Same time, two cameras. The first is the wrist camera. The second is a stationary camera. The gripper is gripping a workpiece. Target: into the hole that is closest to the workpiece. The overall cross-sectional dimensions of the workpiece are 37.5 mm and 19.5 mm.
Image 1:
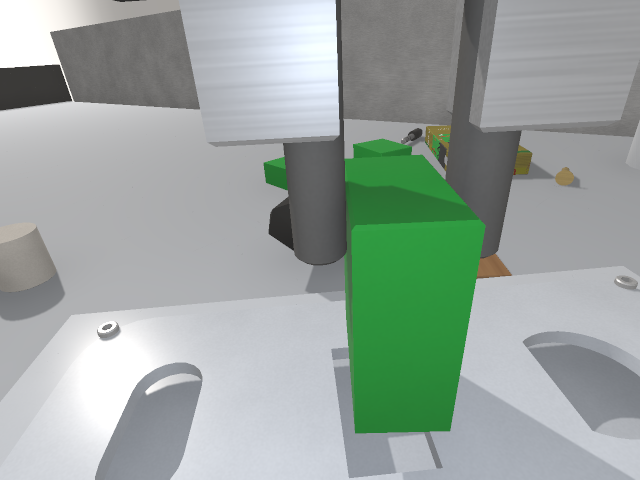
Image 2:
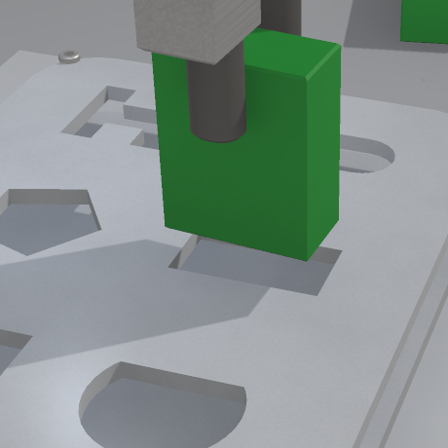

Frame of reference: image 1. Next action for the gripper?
Turn the workpiece 5 deg anticlockwise, as seen from its top. Shift the workpiece 2.5 mm to the left and 1.0 mm toward the viewer. Then guide it straight in.
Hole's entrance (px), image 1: (377, 398)
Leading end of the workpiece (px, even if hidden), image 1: (388, 364)
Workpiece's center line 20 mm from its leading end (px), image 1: (391, 300)
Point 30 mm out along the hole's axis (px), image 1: (379, 308)
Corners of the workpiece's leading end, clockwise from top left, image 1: (348, 318), (410, 316), (445, 430), (357, 432)
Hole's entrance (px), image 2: (256, 258)
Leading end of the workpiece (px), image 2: (252, 225)
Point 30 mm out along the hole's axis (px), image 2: (253, 154)
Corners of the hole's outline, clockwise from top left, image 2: (199, 224), (342, 250), (317, 296), (167, 267)
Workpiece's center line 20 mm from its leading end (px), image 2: (250, 154)
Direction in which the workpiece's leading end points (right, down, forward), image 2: [-0.04, 0.81, 0.58]
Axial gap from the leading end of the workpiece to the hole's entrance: 11.6 mm
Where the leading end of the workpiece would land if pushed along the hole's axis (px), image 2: (253, 264)
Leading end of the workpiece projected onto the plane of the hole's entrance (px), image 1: (387, 396)
